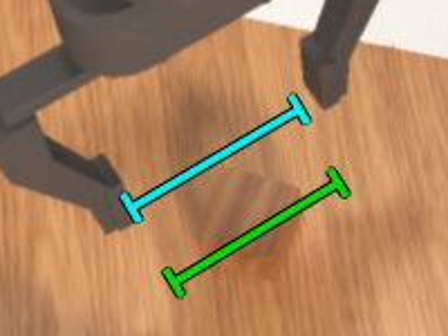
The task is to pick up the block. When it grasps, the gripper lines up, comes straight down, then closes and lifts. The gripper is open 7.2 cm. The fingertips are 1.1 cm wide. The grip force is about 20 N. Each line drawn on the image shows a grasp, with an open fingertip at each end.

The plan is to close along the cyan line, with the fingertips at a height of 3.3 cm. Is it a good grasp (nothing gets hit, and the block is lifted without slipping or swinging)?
No
